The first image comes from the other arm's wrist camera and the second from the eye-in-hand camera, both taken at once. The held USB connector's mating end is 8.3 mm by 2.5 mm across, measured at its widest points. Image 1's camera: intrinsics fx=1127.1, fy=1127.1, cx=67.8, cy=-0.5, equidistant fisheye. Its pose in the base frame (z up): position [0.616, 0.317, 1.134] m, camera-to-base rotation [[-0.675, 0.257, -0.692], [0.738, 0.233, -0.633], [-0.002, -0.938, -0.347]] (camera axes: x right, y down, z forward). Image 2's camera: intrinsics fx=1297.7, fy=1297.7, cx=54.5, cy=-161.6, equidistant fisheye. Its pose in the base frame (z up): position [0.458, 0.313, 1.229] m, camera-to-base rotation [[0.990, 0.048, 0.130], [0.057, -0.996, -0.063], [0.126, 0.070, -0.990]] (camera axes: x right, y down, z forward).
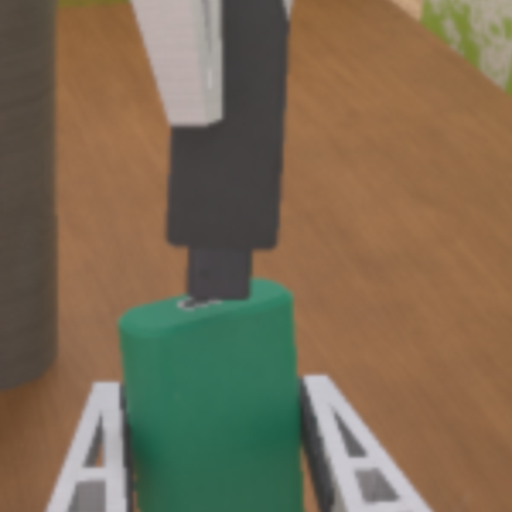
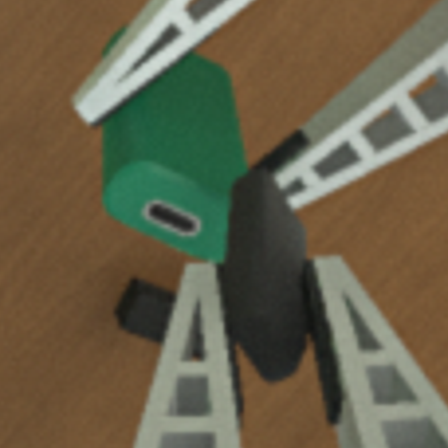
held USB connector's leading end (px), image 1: [217, 297]
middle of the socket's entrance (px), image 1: [209, 299]
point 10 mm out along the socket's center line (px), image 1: [203, 233]
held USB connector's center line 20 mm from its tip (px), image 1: [226, 142]
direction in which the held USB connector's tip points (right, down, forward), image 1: [-0.04, 1.00, 0.01]
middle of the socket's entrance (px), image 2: [172, 218]
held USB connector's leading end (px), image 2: [270, 185]
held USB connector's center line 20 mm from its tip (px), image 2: [267, 257]
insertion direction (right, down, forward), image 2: [0.03, -0.33, 0.94]
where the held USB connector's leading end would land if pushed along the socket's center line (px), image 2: [265, 162]
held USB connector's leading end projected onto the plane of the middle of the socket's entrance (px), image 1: [221, 343]
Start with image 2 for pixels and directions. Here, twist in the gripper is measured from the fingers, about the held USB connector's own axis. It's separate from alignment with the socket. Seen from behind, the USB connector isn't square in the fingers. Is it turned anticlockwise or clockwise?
anticlockwise
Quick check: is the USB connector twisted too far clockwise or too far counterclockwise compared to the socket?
clockwise
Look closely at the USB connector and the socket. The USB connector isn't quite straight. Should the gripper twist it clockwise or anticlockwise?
anticlockwise
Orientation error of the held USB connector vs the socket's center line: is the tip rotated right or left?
right
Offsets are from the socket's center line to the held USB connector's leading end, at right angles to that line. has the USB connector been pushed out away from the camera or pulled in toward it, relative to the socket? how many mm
pulled in toward the camera, 8.1 mm
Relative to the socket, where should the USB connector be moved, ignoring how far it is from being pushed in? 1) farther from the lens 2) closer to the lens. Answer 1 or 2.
1
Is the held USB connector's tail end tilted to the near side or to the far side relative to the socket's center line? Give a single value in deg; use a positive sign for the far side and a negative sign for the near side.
-6
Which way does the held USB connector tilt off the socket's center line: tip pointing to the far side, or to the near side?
far side
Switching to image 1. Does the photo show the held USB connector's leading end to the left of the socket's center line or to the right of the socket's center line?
right
